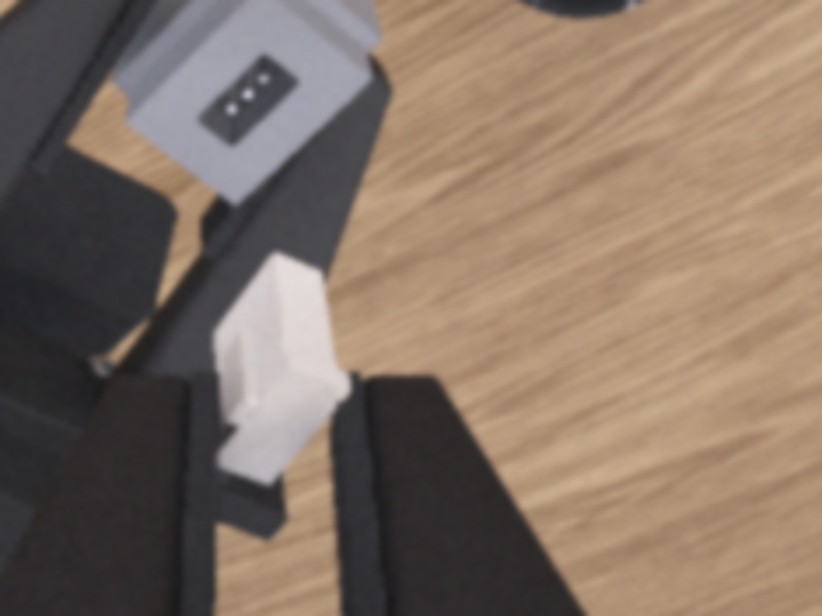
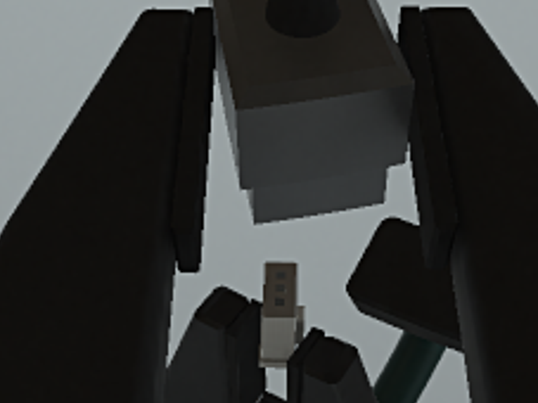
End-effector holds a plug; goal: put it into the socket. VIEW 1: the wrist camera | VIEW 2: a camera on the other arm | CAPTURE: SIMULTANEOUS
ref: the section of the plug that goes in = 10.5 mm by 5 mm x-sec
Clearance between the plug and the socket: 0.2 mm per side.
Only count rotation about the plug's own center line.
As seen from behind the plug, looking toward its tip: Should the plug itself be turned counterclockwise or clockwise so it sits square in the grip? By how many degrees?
counterclockwise, 30°
